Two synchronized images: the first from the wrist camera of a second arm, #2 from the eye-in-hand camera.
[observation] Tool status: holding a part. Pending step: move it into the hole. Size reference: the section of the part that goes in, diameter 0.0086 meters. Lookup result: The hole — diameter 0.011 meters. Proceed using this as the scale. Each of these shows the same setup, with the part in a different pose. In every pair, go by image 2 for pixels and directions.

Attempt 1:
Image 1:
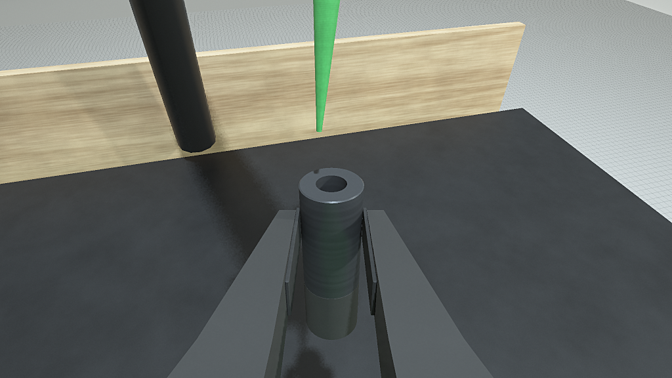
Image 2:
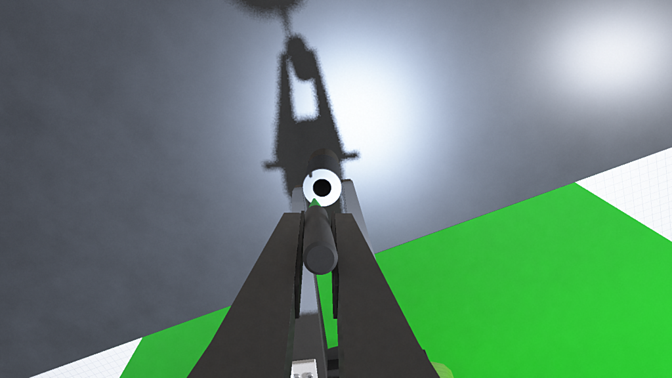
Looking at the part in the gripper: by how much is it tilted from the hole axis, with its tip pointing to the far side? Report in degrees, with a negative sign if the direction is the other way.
8
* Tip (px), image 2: (314, 199)
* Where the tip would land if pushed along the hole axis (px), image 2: (315, 189)
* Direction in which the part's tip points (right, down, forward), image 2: [-0.06, -0.13, 0.99]
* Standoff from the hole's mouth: 20.1 mm

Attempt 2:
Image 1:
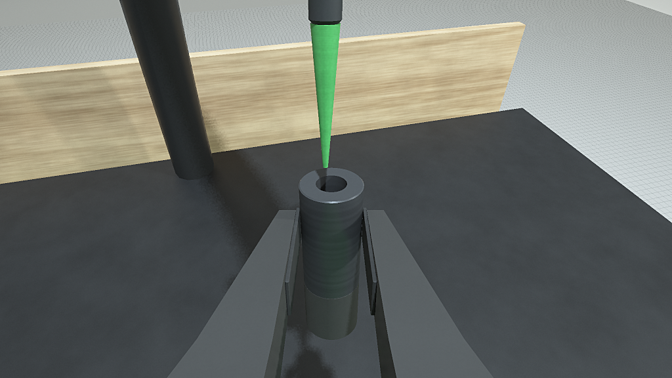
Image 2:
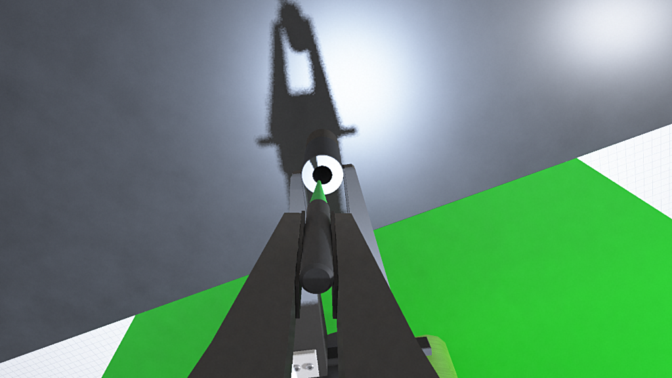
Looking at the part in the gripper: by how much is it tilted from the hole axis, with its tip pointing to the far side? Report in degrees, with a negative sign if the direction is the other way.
4
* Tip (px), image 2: (319, 181)
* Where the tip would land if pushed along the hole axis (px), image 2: (319, 177)
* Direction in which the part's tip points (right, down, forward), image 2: [-0.03, -0.28, 0.96]
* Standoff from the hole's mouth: 7.4 mm

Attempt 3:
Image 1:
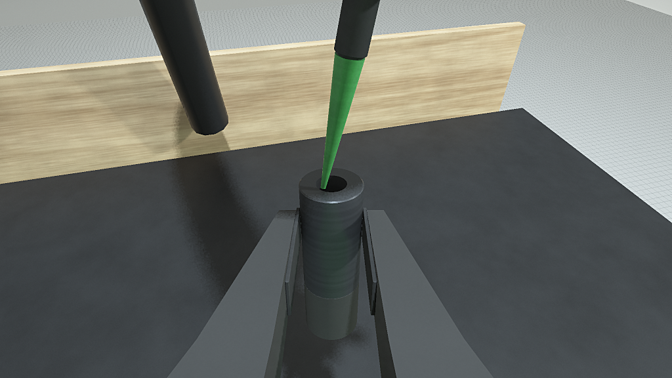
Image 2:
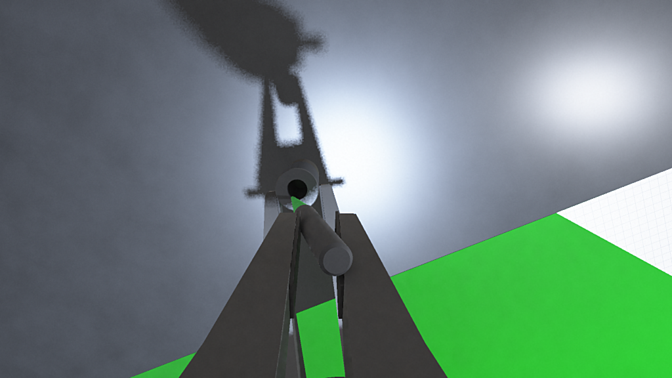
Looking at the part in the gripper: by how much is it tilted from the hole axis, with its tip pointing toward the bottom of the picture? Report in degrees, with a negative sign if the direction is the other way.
0
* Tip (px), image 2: (292, 197)
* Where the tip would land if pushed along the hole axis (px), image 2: (292, 197)
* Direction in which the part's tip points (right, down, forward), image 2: [-0.21, -0.15, 0.97]
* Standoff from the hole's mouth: 0.9 mm

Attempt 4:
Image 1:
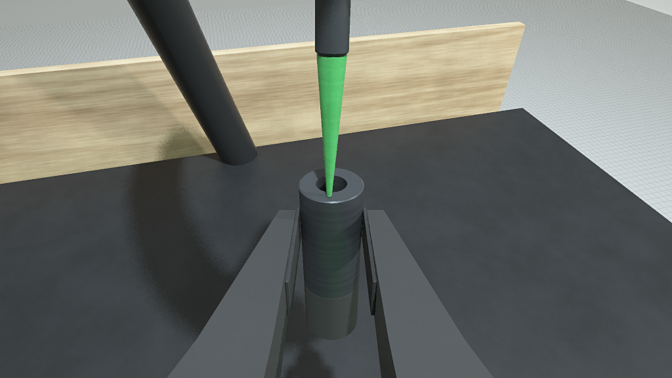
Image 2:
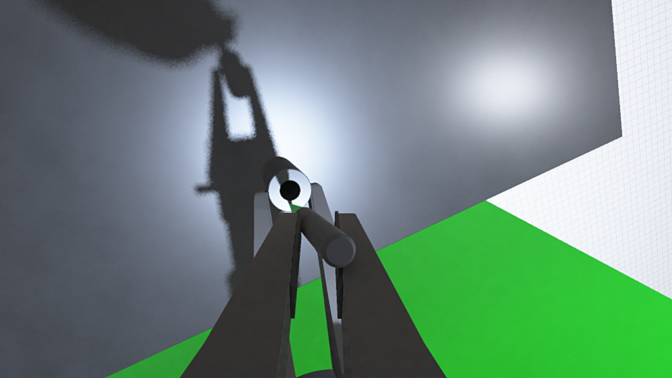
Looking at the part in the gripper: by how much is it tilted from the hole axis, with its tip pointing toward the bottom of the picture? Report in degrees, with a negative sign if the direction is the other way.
5
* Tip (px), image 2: (290, 205)
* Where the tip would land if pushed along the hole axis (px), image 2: (290, 205)
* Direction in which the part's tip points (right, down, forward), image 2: [-0.23, -0.09, 0.97]
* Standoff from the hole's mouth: 0.2 mm

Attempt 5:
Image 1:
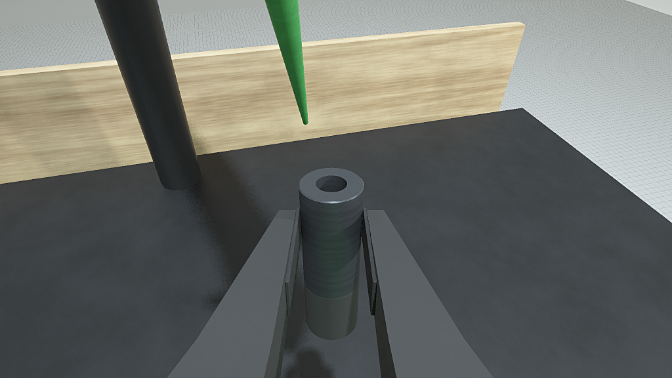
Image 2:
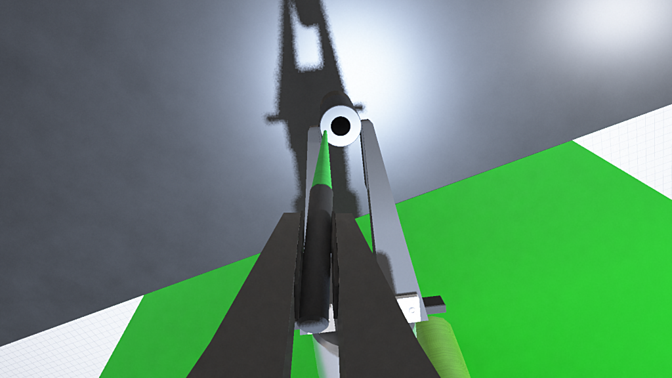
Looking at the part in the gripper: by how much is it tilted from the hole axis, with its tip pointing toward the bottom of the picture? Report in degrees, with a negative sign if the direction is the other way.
-21
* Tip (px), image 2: (325, 131)
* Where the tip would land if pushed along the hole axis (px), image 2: (325, 123)
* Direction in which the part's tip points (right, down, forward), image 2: [0.02, -0.66, 0.75]
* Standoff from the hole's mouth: 21.7 mm
